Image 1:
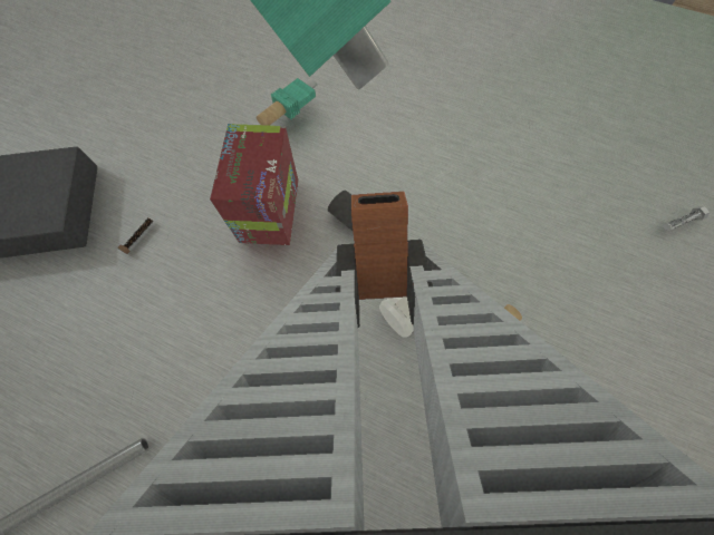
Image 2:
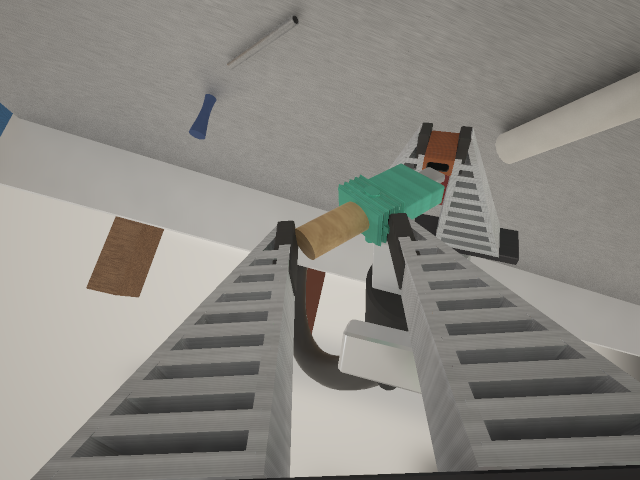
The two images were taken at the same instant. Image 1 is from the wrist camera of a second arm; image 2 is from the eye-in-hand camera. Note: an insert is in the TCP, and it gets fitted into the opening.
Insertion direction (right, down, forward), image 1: [0.07, 0.79, 0.61]
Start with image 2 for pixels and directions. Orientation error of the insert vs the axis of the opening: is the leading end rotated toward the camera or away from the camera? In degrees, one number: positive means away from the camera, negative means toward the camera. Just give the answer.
-1.3
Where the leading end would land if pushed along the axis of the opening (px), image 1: [377, 179]
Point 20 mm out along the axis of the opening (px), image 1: [375, 111]
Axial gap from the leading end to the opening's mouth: 24.5 mm
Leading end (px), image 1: [373, 76]
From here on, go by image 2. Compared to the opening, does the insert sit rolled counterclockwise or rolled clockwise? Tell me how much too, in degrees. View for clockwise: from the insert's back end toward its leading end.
Counterclockwise, 0.9°
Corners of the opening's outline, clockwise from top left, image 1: [359, 197], [397, 194], [398, 201], [359, 204]
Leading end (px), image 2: [436, 173]
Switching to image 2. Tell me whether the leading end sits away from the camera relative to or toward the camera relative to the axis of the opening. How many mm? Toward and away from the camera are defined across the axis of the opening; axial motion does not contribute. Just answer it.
Toward, 11.2 mm
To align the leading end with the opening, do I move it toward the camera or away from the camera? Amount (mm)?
Away, 11.2 mm
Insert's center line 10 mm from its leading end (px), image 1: [344, 34]
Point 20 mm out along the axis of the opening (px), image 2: [431, 191]
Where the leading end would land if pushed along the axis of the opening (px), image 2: [443, 144]
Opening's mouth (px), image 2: [437, 167]
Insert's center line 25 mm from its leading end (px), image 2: [388, 199]
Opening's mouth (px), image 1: [378, 199]
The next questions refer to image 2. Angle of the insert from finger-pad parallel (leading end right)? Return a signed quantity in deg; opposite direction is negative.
55.8
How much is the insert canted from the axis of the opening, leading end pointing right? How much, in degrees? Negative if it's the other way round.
33.7
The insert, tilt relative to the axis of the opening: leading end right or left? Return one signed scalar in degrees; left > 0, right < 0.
-33.7
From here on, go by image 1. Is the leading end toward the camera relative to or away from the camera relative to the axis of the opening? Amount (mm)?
Away, 11.2 mm
